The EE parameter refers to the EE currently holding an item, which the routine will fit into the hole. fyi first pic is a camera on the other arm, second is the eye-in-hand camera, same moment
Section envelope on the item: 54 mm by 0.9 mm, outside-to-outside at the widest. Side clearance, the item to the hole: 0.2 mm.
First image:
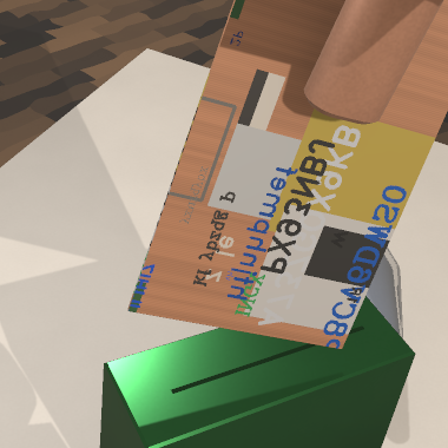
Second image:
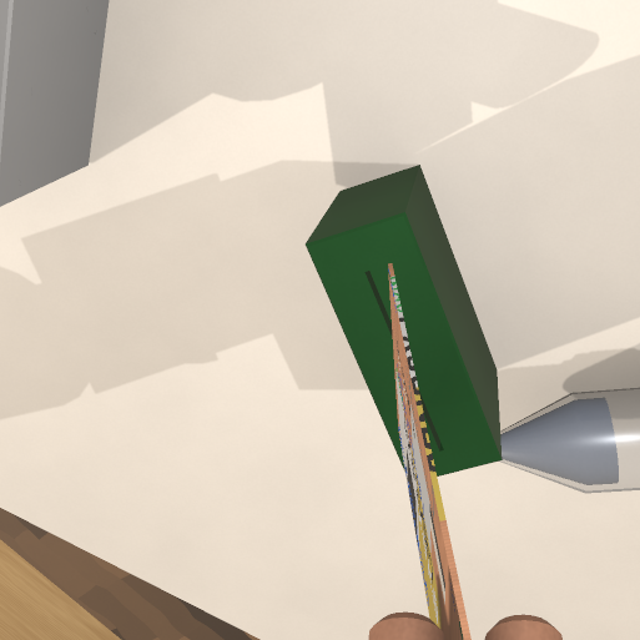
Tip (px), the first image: (239, 330)
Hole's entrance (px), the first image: (273, 357)
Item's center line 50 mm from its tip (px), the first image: (316, 135)
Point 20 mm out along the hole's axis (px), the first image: (286, 299)
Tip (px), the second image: (395, 353)
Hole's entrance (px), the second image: (406, 364)
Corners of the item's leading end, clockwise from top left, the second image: (388, 268), (392, 267), (401, 425), (398, 425)
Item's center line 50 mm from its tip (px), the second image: (435, 574)
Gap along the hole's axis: 11 mm
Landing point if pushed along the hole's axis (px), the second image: (400, 329)
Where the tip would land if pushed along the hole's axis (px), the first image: (233, 362)

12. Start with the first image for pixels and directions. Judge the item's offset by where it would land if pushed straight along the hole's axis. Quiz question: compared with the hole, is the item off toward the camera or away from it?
Toward it

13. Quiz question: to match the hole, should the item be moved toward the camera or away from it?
Away from it

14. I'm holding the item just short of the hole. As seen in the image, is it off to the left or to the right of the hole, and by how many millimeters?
To the left, 9 mm

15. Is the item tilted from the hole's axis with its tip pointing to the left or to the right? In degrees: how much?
Left, 10°

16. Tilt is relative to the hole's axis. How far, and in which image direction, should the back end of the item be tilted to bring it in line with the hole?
10° to the left

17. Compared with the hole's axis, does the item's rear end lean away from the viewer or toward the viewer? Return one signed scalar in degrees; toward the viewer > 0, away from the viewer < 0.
-18

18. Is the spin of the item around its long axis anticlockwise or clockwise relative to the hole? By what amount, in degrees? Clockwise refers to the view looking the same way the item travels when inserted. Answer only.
Clockwise, 18°

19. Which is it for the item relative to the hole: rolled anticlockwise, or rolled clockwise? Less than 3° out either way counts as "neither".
Clockwise
